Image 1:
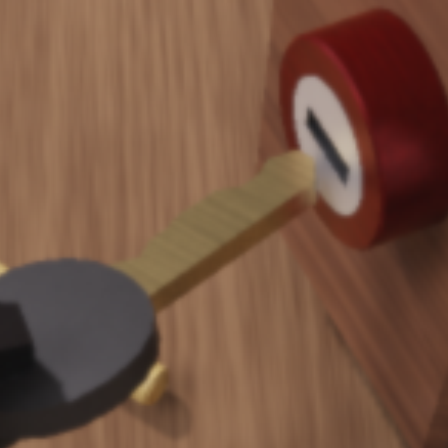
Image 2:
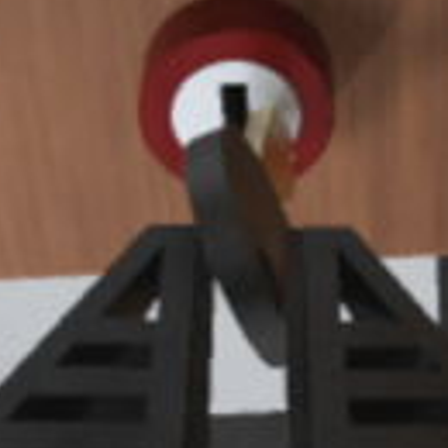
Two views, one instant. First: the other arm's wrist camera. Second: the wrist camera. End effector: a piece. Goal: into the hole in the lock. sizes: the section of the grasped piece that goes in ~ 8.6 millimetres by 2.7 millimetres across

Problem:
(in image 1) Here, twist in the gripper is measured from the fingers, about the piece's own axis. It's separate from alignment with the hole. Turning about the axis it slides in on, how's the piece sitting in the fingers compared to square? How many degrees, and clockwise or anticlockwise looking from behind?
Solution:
25 degrees anticlockwise

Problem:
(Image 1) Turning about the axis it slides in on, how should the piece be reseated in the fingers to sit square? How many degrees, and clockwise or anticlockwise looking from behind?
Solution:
25 degrees clockwise

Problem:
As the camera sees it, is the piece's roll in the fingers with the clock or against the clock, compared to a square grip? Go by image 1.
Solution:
against the clock

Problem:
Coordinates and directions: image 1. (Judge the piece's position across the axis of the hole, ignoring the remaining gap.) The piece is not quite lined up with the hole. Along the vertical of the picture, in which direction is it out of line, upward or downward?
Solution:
Downward

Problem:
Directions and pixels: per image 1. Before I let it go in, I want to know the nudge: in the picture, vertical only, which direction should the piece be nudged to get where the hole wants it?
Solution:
Up

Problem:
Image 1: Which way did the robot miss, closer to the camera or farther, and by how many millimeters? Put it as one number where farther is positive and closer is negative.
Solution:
+5.1 mm

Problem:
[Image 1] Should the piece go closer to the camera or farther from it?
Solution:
Closer

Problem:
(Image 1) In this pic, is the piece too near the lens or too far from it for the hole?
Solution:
Too far

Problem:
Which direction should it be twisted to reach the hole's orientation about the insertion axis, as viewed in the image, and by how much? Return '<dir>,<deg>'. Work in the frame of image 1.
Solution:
clockwise,20

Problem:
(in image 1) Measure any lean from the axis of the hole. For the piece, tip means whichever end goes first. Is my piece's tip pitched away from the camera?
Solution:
Yes.

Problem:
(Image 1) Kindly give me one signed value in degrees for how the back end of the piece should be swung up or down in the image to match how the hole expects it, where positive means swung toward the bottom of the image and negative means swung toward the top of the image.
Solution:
-12°

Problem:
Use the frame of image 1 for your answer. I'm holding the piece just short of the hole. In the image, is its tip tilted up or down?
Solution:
Up
